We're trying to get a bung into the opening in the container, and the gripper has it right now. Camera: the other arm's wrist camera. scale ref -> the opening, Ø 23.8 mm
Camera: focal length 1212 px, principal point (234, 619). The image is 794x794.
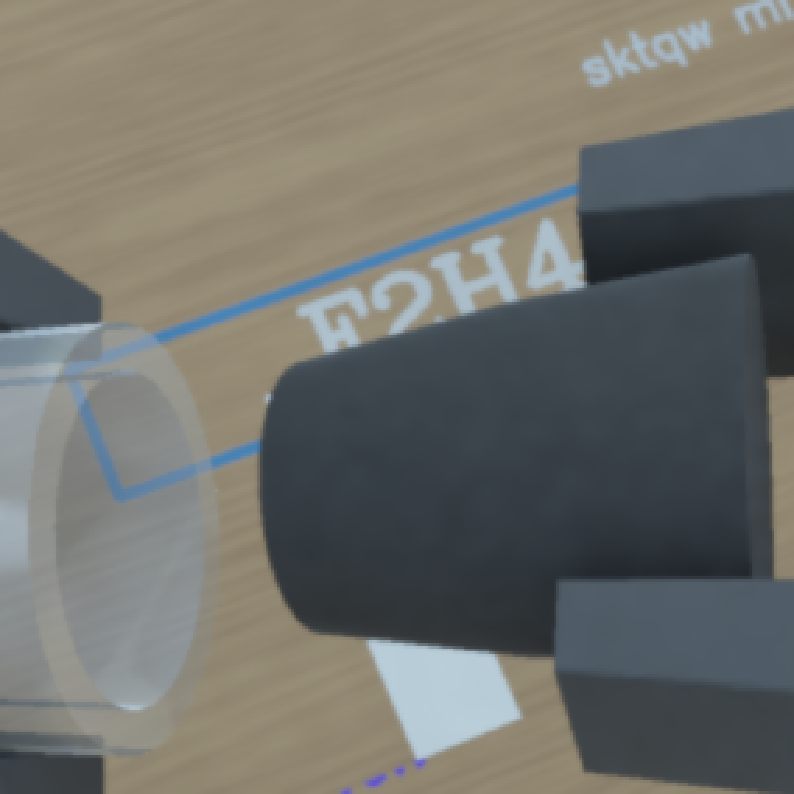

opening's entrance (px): (139, 541)
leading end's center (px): (317, 498)
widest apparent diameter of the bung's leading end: 273 px
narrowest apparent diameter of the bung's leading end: 106 px
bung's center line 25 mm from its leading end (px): (693, 467)
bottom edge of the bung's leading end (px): (325, 633)
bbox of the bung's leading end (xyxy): [258, 361, 365, 633]
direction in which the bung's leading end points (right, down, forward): [-0.89, 0.03, 0.45]
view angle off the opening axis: 64°
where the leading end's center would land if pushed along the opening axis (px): (165, 503)
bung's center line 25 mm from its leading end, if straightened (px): (696, 485)
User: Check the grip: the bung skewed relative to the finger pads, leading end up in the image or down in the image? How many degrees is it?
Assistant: 0°
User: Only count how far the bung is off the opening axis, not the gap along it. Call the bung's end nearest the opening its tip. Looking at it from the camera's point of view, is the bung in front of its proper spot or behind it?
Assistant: behind
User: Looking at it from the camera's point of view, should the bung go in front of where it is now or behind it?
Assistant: front
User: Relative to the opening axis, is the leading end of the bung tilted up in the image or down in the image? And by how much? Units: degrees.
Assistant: down, 2°
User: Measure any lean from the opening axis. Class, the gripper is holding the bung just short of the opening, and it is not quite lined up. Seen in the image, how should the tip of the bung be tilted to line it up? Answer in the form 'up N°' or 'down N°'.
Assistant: up 2°
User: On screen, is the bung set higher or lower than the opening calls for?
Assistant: higher
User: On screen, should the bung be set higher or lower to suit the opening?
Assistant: lower
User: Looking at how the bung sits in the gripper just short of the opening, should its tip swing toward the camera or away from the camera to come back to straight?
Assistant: Its tip should swing 6° toward the camera.
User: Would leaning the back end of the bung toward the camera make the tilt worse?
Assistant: Yes
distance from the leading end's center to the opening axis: 5.4 mm
